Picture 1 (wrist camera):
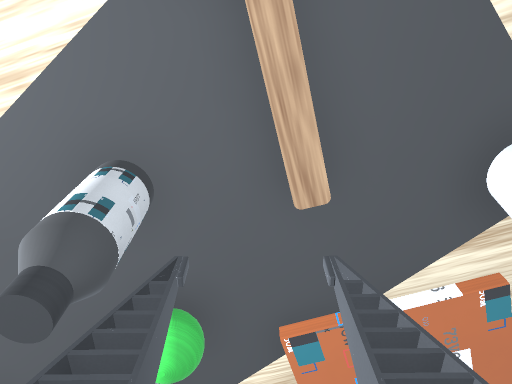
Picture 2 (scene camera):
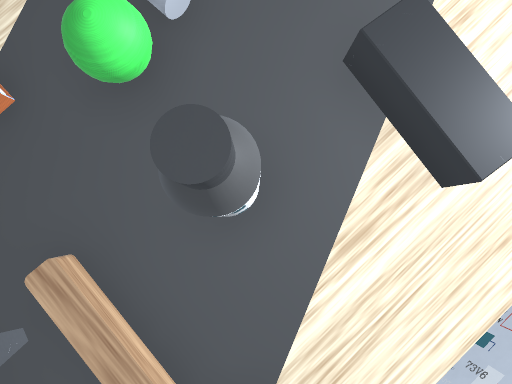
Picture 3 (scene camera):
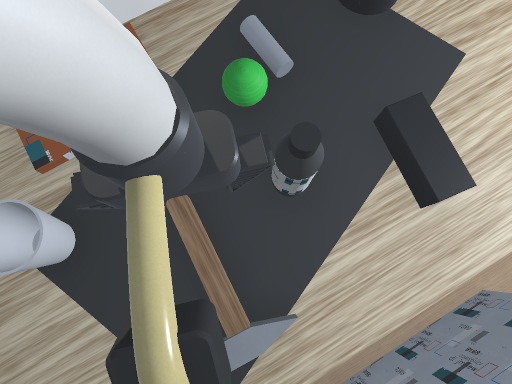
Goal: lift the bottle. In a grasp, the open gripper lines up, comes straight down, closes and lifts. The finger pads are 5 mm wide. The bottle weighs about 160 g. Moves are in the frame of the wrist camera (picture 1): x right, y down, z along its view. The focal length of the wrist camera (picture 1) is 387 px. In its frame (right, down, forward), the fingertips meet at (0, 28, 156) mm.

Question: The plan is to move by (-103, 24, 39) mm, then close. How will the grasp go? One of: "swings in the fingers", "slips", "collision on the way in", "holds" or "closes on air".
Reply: holds

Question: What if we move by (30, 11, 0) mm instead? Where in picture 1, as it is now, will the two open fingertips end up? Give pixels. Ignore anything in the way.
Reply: (264, 287) and (398, 286)

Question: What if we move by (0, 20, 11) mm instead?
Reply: (193, 301) and (318, 300)

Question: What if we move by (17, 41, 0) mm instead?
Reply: (231, 363) and (365, 362)

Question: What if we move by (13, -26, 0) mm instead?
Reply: (222, 197) and (355, 196)
